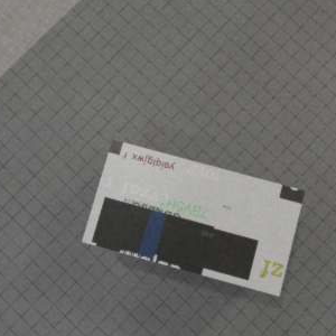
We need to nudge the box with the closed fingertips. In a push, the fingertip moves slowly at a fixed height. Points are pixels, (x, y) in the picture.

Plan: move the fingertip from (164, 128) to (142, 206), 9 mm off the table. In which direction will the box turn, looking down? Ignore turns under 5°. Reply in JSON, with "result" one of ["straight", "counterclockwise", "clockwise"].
{"result": "counterclockwise"}
